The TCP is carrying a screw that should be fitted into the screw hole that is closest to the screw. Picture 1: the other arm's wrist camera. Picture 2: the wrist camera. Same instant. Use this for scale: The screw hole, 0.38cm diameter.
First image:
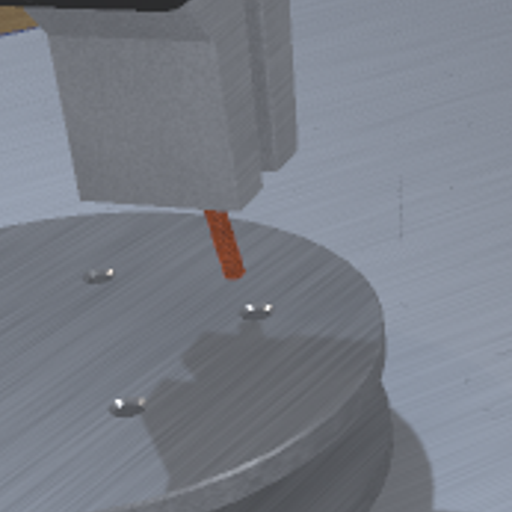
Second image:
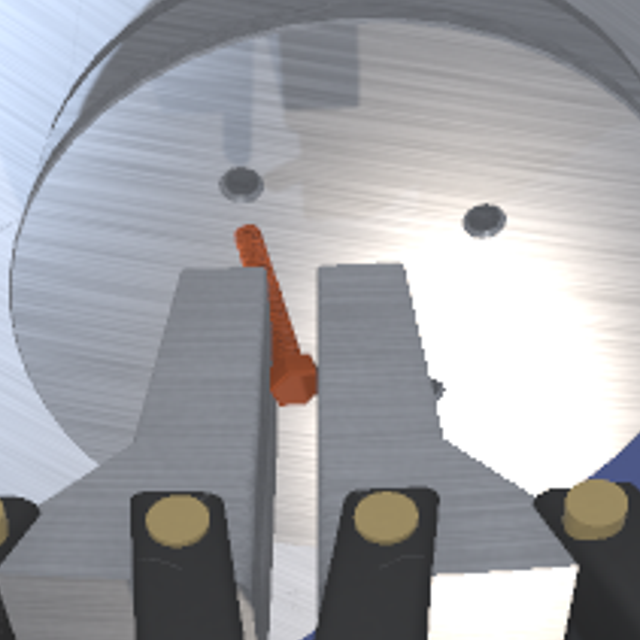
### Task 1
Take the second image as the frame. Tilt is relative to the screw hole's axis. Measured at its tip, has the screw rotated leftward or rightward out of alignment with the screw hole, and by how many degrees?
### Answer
Leftward, 14.4°

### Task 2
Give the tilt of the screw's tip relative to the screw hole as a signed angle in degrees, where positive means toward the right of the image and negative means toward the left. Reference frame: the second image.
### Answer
-14.4°

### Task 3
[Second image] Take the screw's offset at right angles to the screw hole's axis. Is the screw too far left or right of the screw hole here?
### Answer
right

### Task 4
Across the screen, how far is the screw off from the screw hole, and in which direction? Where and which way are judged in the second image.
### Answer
1 mm to the right

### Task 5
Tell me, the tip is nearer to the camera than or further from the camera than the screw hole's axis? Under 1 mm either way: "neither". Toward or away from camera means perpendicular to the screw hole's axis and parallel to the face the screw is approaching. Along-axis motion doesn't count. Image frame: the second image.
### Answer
Further

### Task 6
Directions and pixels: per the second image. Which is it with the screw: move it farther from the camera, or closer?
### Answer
Move it closer to the camera, 2 mm.
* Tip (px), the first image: [235, 273]
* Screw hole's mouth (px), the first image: [256, 311]
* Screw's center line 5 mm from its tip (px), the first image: [225, 244]
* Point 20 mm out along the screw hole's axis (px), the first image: [242, 175]
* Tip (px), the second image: [247, 233]
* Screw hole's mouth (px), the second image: [241, 185]
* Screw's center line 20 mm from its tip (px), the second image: [289, 365]
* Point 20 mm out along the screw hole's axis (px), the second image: [231, 303]
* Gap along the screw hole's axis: 6 mm
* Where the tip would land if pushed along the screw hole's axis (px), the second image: [249, 201]
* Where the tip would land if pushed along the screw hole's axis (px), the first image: [239, 312]
